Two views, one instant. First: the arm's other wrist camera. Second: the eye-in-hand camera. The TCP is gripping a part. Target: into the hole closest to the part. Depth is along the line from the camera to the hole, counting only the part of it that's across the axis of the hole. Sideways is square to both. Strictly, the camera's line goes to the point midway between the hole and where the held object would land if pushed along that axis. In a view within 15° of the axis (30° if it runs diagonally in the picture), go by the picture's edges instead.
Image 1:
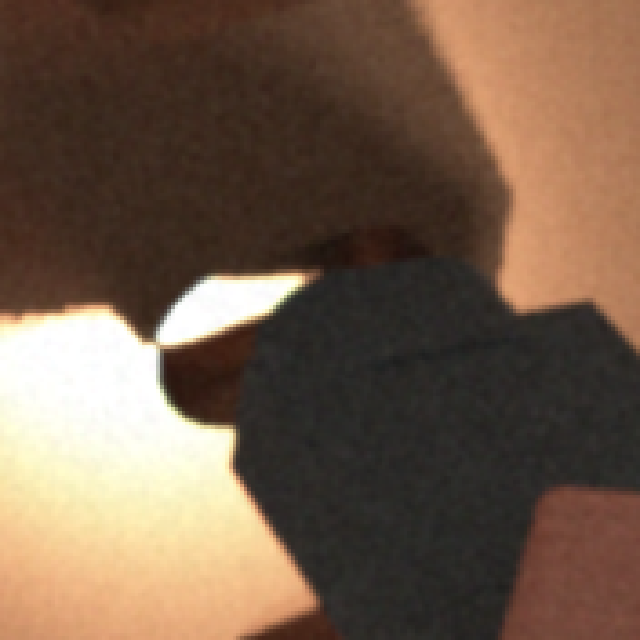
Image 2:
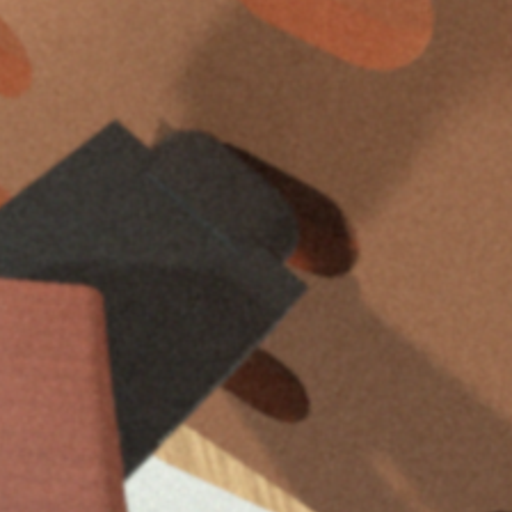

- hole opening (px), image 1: (302, 329)
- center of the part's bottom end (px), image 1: (370, 322)
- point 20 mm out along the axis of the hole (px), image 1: (439, 497)
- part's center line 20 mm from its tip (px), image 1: (518, 510)
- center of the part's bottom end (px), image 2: (229, 193)
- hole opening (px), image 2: (270, 209)
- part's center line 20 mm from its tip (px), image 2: (115, 295)
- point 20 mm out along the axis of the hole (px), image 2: (160, 329)
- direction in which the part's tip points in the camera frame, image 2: [0.67, -0.52, 0.53]
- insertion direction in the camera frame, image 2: [0.65, -0.60, 0.46]
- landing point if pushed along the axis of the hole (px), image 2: (236, 187)
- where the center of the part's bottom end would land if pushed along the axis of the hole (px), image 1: (362, 313)

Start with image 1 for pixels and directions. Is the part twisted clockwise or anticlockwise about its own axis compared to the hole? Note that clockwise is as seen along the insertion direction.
clockwise

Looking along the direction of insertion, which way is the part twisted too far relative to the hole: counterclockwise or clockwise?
clockwise

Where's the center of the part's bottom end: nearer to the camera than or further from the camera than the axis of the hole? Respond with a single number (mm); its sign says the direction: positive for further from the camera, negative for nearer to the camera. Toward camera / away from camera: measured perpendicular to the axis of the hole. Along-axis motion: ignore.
2.3

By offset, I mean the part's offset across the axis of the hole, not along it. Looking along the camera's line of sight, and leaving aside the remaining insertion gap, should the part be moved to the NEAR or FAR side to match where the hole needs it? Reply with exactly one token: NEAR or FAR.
NEAR

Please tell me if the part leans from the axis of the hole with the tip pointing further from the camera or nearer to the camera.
nearer

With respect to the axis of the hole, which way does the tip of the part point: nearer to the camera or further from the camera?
nearer

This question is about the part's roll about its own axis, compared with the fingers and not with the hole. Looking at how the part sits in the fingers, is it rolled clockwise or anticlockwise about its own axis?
clockwise
